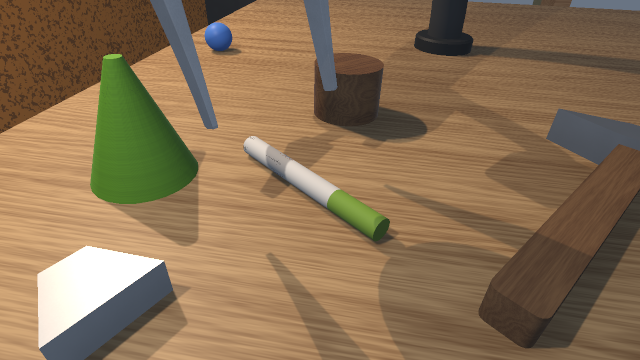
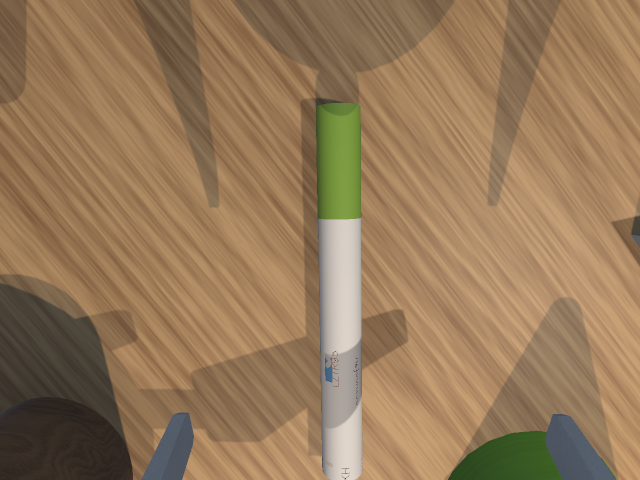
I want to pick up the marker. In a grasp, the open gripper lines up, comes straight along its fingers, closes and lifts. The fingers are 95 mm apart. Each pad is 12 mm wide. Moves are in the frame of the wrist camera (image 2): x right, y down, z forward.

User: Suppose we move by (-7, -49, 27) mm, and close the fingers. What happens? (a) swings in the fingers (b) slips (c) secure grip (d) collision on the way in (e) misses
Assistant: e
